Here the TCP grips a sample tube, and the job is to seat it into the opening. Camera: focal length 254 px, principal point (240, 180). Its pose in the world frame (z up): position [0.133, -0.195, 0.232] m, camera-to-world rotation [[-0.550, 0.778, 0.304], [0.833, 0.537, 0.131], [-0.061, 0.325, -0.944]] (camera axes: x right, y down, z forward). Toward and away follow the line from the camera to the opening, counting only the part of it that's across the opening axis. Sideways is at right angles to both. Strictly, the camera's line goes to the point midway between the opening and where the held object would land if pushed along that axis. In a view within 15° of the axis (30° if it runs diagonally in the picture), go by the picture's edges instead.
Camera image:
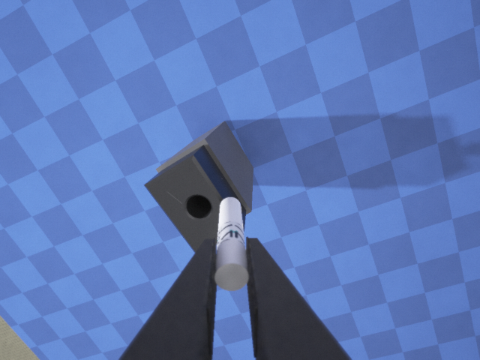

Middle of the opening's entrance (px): (198, 207)
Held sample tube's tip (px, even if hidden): (230, 206)
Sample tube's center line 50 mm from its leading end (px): (231, 265)
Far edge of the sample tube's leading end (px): (227, 213)
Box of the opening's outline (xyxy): [185, 196, 211, 219]
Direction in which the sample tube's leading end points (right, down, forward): [-0.04, -0.32, 0.95]
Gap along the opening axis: 0.7 mm
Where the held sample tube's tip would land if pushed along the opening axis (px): (230, 205)
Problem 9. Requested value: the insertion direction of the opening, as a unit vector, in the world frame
[0.00, 0.00, -1.00]
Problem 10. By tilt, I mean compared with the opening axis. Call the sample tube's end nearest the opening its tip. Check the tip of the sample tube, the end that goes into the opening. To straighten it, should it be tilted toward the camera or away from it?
Toward the camera
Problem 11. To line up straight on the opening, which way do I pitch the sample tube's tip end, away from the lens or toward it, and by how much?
Toward the lens, 2°
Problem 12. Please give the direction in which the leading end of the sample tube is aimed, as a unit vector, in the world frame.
[0.06, -0.08, -0.99]
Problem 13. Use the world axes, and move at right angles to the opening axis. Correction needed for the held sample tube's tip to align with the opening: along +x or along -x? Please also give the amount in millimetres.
+x, 11.3 mm
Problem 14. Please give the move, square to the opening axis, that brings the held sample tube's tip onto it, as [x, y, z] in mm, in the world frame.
[11.3, -13.6, 0.0]
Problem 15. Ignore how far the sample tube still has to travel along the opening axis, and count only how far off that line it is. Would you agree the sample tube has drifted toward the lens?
Yes
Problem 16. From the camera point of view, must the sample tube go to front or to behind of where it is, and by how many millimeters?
To behind, 7.9 mm
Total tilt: 6 degrees
